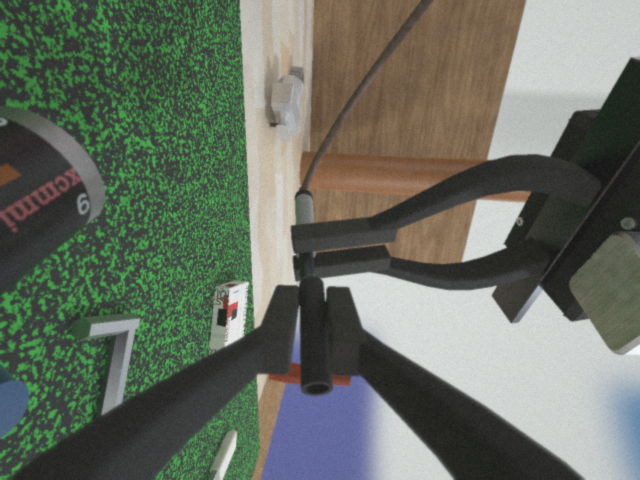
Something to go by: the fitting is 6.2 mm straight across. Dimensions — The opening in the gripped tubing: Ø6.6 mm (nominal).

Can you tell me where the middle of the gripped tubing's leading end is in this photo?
[311, 284]
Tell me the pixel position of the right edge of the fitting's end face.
[313, 280]
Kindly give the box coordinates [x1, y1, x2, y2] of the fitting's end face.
[300, 276, 313, 285]
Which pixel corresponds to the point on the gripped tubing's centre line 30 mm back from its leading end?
[315, 363]
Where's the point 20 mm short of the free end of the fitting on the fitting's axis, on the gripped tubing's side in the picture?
[309, 327]
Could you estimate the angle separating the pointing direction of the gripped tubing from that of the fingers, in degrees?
33°
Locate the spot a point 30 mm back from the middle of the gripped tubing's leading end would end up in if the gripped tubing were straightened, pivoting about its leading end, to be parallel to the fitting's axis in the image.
[315, 363]
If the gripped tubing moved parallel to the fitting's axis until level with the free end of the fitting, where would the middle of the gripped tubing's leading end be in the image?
[310, 273]
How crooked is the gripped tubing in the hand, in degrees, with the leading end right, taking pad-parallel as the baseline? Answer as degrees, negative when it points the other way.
-4
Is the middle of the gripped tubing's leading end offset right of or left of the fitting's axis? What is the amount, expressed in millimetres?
right, 1.5 mm
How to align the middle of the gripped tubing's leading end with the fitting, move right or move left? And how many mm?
left, 1.5 mm
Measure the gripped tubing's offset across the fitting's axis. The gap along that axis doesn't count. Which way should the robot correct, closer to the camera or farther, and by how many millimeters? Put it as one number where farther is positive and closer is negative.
+4.0 mm
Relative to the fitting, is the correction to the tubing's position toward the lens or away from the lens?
Away from the lens
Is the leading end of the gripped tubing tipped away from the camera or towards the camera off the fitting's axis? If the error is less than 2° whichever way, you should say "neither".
neither
